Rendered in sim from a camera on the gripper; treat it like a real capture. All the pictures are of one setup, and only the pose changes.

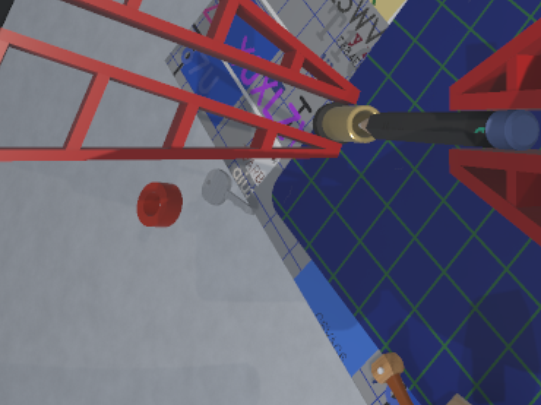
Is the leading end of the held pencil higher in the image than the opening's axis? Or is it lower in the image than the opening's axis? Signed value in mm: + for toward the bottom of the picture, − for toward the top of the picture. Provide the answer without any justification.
0
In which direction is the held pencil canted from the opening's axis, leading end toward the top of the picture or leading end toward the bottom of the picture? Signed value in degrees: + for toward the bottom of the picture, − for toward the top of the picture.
0
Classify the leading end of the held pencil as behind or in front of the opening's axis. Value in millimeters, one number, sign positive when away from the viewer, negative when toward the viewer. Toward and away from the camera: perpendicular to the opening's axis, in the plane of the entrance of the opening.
-6
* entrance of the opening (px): (365, 124)

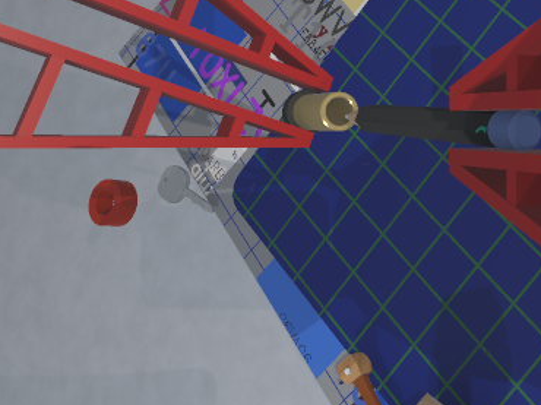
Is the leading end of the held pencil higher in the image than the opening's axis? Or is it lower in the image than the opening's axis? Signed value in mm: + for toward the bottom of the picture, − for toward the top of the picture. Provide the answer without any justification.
2
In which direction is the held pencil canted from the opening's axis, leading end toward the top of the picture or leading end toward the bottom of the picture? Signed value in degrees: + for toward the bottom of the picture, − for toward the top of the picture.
-2
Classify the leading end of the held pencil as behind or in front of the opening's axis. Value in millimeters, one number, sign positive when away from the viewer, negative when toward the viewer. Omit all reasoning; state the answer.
0
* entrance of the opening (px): (340, 111)

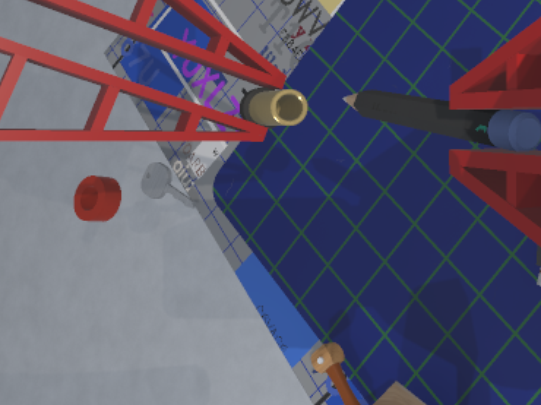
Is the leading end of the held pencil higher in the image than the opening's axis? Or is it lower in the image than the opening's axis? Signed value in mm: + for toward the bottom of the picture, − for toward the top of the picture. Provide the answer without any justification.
-2
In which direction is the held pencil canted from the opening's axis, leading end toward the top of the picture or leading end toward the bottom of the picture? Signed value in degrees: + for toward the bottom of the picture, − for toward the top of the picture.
-6
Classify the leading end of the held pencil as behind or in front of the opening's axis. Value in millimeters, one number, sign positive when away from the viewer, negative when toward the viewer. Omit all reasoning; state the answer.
7
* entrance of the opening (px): (289, 107)

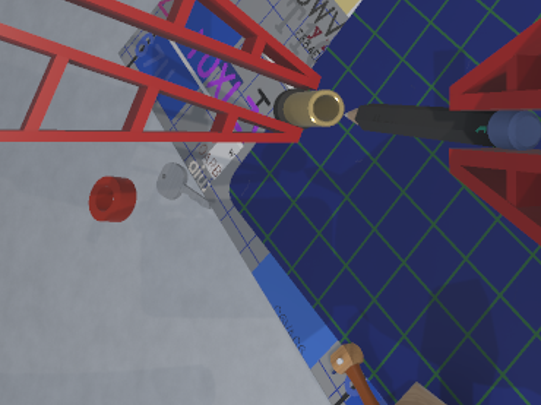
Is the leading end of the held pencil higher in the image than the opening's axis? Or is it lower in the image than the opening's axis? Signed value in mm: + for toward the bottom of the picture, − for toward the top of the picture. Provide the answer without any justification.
2
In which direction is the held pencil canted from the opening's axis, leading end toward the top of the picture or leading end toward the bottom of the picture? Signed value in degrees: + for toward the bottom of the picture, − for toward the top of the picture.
-2
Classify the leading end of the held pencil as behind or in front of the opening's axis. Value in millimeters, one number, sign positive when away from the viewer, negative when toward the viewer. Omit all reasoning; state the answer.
-2
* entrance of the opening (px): (326, 108)
